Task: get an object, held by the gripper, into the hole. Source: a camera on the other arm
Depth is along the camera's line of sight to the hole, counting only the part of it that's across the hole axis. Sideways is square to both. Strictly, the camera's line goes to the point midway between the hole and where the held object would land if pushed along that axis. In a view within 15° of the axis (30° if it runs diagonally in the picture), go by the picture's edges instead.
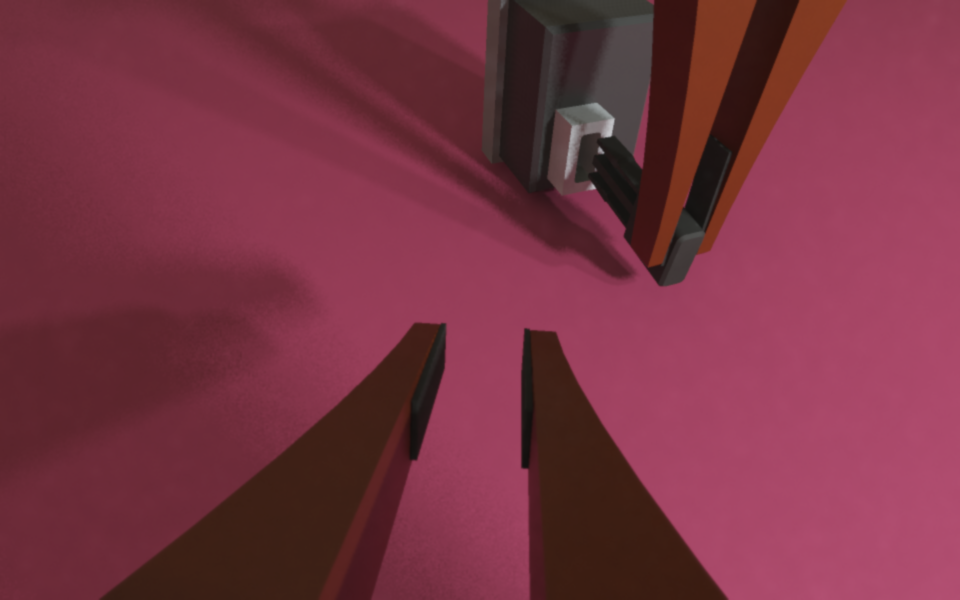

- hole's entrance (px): [587, 158]
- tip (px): [601, 156]
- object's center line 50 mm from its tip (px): [681, 260]
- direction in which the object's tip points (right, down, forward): [-0.36, -0.73, 0.58]
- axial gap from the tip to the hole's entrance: 3.2 mm
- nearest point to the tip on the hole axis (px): [592, 163]
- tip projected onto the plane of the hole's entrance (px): [596, 152]
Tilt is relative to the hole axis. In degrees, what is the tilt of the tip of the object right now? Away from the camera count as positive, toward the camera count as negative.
-4.8°
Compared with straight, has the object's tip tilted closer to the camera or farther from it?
Closer to the camera.
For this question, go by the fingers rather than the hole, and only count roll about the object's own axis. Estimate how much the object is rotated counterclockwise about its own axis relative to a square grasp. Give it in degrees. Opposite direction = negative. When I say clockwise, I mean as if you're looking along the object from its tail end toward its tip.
0.0
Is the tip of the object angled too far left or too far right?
Too far right
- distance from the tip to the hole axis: 3.6 mm
